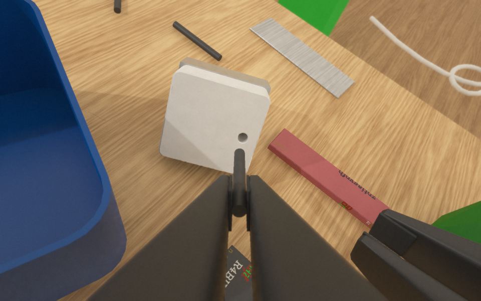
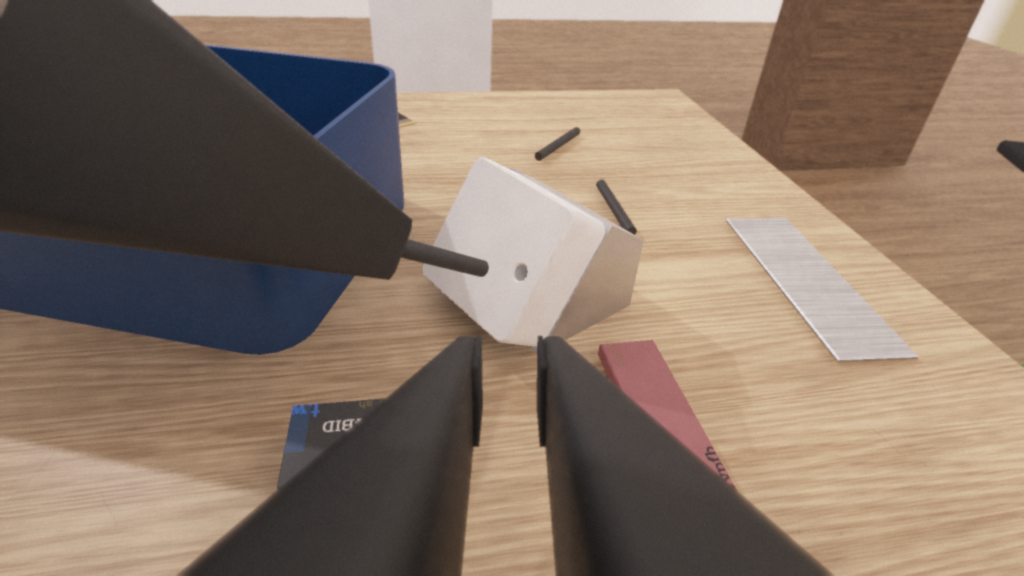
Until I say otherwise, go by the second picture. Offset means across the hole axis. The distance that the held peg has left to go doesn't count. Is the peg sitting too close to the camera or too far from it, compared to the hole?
Too far
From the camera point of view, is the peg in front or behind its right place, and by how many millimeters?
Behind, 1.9 mm
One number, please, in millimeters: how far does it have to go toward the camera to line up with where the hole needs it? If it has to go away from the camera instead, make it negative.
+1.9 mm
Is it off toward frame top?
No
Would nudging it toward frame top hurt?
No
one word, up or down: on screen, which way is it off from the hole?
down
